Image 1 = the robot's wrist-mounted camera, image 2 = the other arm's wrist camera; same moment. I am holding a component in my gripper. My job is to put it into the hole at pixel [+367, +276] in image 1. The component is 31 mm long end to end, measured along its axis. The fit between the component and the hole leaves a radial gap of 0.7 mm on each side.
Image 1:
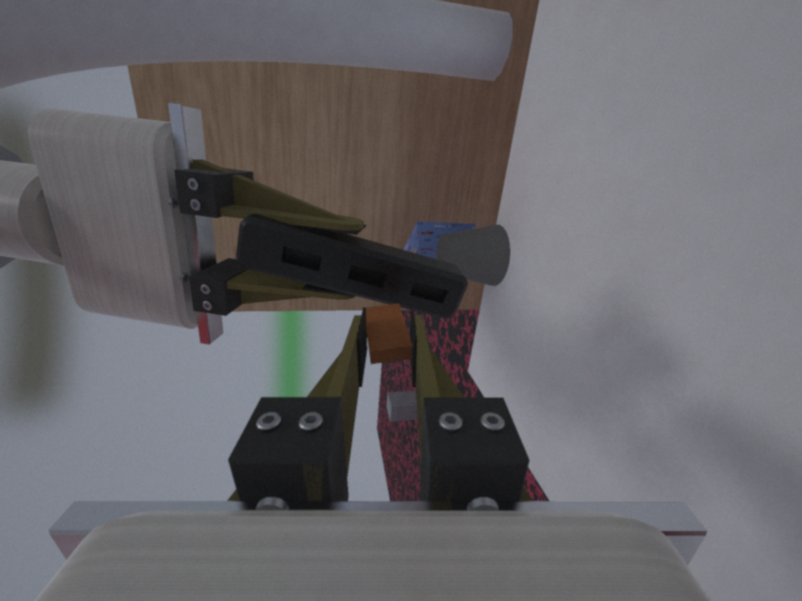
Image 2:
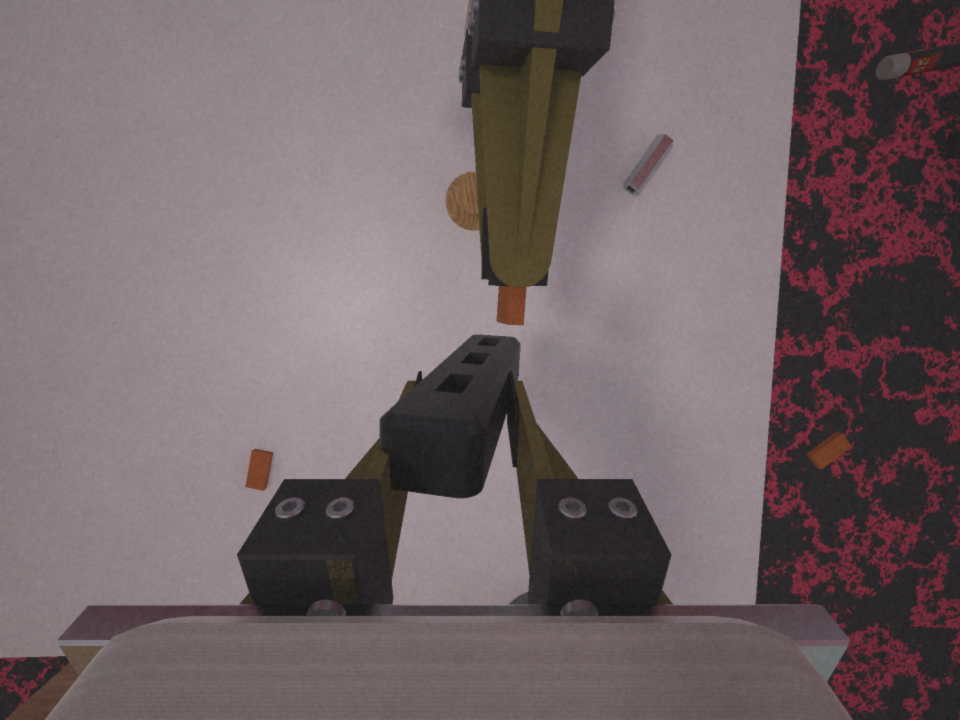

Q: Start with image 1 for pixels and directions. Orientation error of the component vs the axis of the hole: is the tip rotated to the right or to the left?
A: left
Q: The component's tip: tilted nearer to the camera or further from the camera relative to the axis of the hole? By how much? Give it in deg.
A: 2 degrees nearer
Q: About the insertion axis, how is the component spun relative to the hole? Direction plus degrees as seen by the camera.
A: CCW 21°
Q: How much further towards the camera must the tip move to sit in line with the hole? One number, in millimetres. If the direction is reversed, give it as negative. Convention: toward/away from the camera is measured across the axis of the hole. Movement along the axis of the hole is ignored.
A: 11
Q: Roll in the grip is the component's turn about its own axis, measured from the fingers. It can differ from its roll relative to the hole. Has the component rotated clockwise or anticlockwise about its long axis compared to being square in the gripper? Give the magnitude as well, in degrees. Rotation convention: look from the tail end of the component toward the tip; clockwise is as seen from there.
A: 3 degrees anticlockwise
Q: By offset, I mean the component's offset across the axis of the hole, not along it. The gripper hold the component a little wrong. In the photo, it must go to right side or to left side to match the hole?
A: Left side
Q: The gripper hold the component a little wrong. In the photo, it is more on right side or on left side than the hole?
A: Right side
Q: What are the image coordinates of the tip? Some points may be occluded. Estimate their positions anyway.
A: [381, 311]
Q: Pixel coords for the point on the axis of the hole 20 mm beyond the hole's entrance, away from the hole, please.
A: [366, 296]
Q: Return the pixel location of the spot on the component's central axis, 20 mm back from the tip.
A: [387, 337]
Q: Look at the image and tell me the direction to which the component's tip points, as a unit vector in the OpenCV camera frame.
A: [-0.14, -0.46, 0.88]
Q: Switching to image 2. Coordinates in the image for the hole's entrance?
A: [476, 358]
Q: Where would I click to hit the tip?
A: [509, 323]
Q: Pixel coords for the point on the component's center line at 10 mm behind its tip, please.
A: [511, 293]
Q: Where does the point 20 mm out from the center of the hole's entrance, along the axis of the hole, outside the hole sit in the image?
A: [478, 295]
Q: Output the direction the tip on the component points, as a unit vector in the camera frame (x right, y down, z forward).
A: [-0.06, 0.99, 0.14]
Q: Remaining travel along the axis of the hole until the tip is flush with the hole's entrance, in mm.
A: 10 mm
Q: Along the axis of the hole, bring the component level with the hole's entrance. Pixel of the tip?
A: [507, 354]
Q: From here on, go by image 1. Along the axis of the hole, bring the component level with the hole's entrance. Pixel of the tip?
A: [381, 300]
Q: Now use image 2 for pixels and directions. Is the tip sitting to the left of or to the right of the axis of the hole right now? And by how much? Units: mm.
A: 10 mm right
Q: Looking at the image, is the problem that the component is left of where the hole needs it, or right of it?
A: It's right of it.
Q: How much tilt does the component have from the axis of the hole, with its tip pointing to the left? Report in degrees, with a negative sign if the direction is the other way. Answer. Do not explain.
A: 1
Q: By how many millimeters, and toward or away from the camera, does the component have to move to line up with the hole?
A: 8 mm toward the camera.
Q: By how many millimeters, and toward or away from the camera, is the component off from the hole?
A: 8 mm away from the camera.
